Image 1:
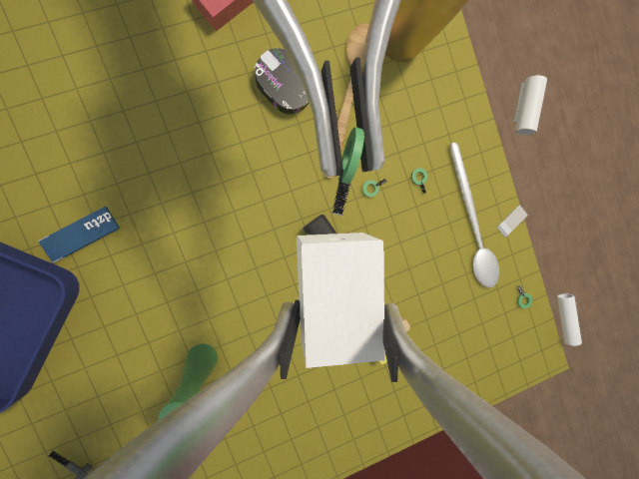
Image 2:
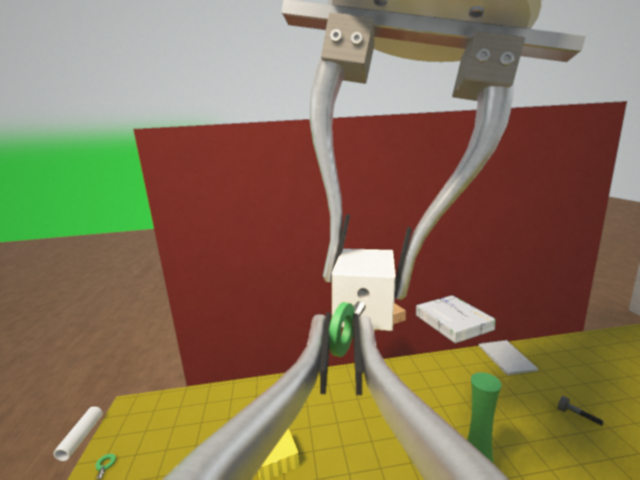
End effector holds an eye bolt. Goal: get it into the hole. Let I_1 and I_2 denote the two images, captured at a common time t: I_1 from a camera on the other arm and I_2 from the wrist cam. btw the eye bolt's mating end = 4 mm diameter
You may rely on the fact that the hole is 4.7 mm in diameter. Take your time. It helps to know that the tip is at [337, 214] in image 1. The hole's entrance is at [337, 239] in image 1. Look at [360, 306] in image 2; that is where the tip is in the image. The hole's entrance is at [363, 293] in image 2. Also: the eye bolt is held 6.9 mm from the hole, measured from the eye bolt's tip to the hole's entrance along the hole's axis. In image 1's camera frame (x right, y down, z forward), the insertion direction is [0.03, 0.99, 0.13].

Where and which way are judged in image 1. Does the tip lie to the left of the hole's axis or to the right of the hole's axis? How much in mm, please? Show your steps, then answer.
Tip at [337, 214], hole at [337, 239]
Gap along the axis ≈ 6.9 mm
Pushed straight in, it lands at [337, 238]
Its miss has a component of 0.5 px to the right
Scale that way ≈ 3.44 px/mm
Offset = 0.5 / 3.44 = 0.1 mm
Answer: right, 0.1 mm
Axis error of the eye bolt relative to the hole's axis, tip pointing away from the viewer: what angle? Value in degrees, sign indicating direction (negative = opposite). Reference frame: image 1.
-4
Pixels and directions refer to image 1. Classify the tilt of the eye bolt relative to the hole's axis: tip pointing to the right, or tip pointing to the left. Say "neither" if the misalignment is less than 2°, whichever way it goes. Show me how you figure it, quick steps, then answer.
Tip at [337, 214]
20 mm back along its center line: [353, 146]
If it were straight, that would be at [335, 144]
The difference has a component of 18.0 px to the right
At about 3.52 px/mm, that's 18.0 / 3.52 = 5.1 mm
Its back end leans asin(5.1 / 20) = 15° that way, so its tip points to the left
Answer: left
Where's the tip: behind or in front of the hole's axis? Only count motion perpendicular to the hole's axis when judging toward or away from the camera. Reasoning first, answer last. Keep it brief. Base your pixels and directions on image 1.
Image 1: tip at [337, 214], hole at [337, 239]
Image 2: tip at [360, 306], hole at [363, 293]
Let g be the gap along the axis, d the offset away from image 1's camera, and s the offset to the right in image 1
s ≈ 0.2 mm
In image 1 it looks 7.1 mm out along the axis: 0.99 g + 0.13 d = 7.1
In image 2 it looks 4.3 mm out along the axis: 0.38 g + 0.92 d - 0.06 s = 4.3
Solving: g = 6.9 mm, d = 1.8 mm
Answer: behind
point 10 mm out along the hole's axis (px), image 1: [336, 204]
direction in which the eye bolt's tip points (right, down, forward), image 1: [-0.23, 0.97, 0.07]
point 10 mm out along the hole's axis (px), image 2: [361, 305]
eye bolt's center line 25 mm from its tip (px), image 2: [332, 341]
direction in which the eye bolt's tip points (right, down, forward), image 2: [0.43, -0.23, 0.87]
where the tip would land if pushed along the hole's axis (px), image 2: [362, 298]
